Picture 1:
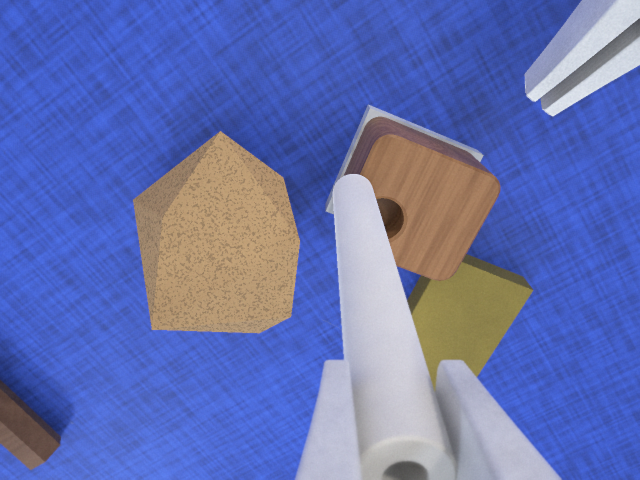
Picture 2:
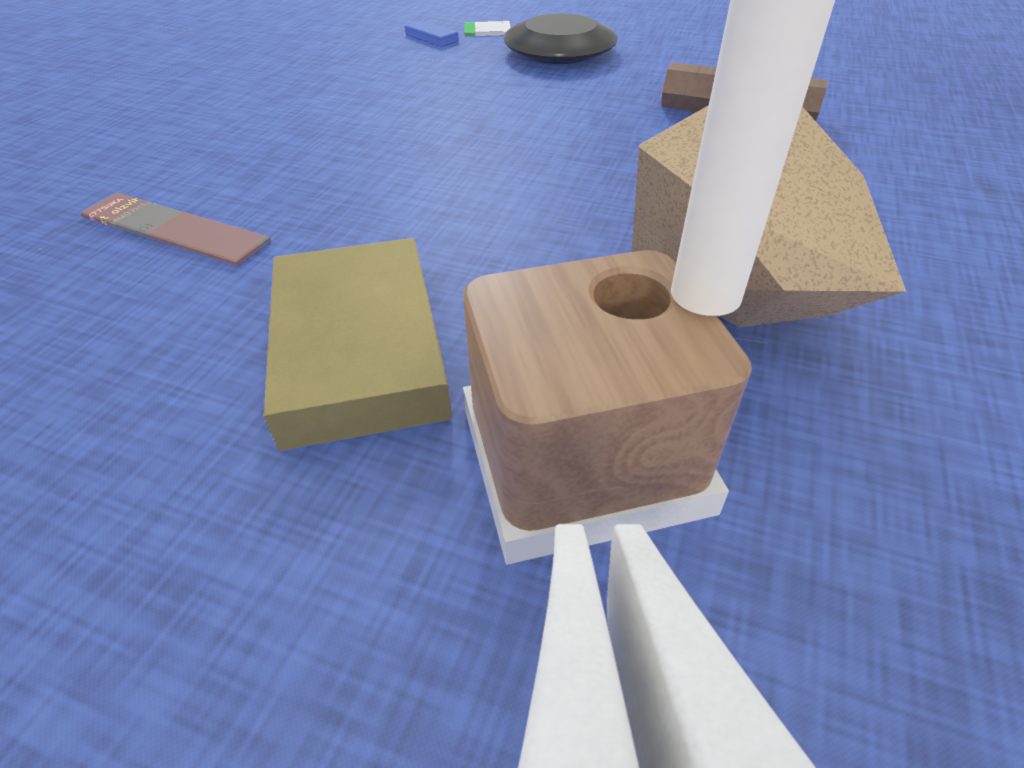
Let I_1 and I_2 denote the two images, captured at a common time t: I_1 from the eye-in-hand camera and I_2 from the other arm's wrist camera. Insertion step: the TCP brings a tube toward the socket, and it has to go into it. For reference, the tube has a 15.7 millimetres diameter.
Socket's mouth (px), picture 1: (381, 220)
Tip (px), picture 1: (352, 193)
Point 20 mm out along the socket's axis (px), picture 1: (387, 240)
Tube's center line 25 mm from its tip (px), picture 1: (357, 216)
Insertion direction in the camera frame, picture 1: [0.00, -0.39, 0.92]
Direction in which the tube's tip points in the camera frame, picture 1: [0.00, -0.39, 0.92]
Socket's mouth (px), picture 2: (632, 291)
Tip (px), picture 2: (706, 293)
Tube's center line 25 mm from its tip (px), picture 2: (732, 192)
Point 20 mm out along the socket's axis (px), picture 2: (644, 214)
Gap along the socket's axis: 1.0 mm
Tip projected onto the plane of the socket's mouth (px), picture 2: (705, 297)
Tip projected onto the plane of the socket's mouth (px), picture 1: (352, 192)

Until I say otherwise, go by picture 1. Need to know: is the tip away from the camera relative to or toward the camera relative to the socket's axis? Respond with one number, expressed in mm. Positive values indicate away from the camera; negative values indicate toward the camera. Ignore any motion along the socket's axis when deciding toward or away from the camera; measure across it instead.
-14.1

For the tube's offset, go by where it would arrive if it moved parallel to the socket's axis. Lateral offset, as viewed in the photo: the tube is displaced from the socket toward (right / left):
Left

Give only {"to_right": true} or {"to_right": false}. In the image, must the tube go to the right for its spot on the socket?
{"to_right": true}
